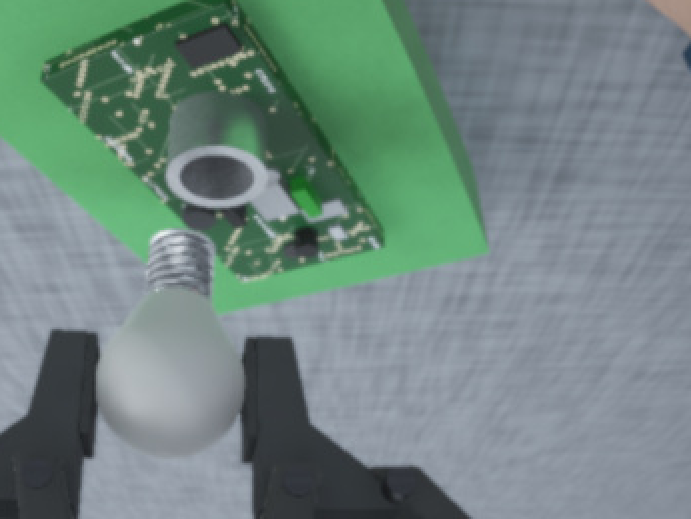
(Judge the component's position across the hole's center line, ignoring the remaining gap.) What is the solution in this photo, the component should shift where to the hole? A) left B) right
B
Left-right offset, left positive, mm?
5.6 mm
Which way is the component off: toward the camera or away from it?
Away from the camera, 4.5 mm.
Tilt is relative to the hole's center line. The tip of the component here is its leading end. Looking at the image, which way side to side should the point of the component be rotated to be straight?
Left
